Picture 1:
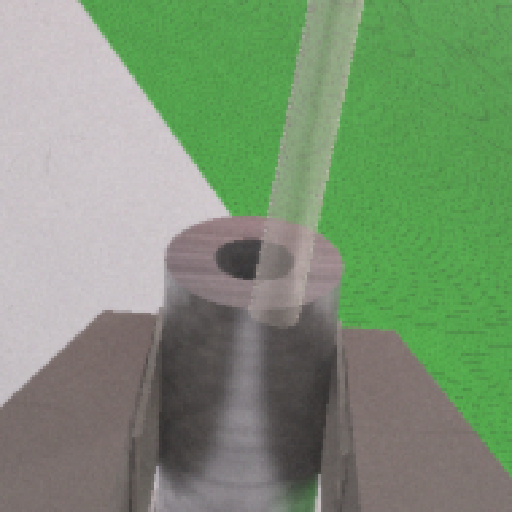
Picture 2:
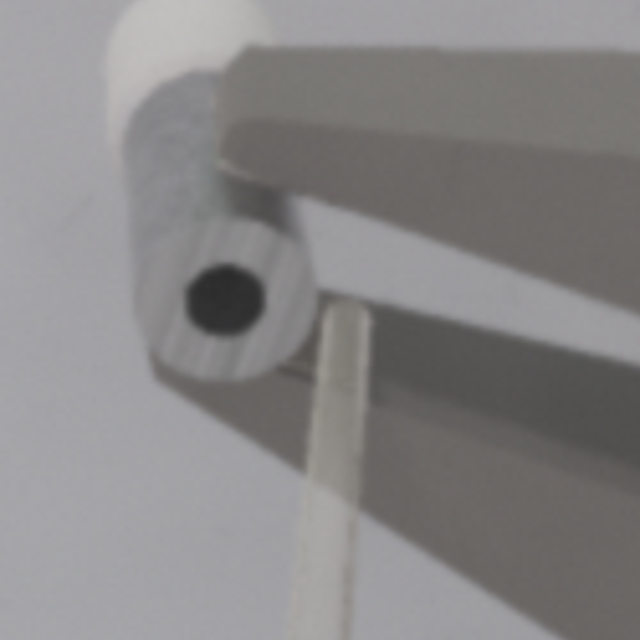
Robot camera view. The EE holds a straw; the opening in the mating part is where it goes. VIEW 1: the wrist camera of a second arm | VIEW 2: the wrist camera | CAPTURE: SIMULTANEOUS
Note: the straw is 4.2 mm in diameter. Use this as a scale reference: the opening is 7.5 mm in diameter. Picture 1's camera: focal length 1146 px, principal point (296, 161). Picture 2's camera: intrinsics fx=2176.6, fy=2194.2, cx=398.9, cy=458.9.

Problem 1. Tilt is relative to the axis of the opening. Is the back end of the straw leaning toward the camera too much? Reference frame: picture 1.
No
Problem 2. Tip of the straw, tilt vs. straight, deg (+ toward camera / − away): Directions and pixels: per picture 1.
11°
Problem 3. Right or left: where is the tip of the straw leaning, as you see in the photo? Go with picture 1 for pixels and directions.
left
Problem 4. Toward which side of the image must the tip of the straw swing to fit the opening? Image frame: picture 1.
Right
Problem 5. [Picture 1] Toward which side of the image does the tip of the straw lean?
Left
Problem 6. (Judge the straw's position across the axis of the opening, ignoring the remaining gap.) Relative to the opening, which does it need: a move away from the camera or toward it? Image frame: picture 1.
away
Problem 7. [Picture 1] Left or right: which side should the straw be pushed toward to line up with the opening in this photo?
left
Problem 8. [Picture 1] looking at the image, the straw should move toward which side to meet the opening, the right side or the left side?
the left side
